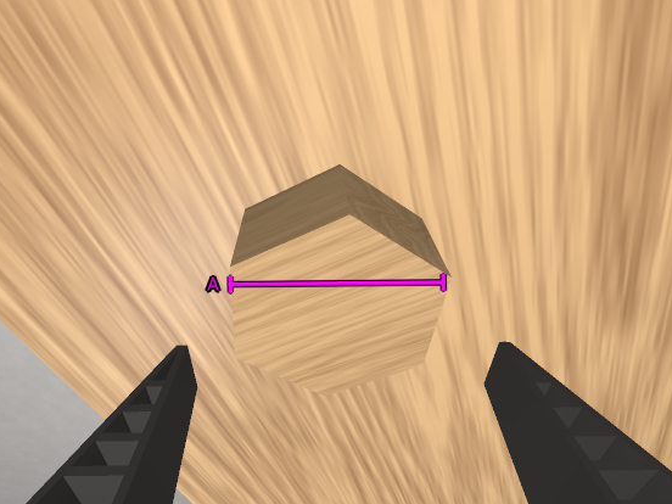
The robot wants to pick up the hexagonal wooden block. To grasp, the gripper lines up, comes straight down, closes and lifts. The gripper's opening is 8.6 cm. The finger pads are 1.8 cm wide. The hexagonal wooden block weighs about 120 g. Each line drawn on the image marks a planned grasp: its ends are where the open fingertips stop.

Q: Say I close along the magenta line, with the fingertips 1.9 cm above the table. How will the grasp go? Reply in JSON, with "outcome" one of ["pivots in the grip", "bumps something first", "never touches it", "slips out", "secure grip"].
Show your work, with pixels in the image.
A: Open fingertips: (230, 284) and (443, 282)
Way in: clear.
The fingers overlap it by 2.3 cm from their tips.
Width at the pads: 7.4 cm
Once gripped, the pads press on it head-on.
Weight: about 120 g
Center of mass: (332, 285), 0.1 cm horizontally from the middle of where it's gripped
The pads can hold that.
Answer: {"outcome": "secure grip"}
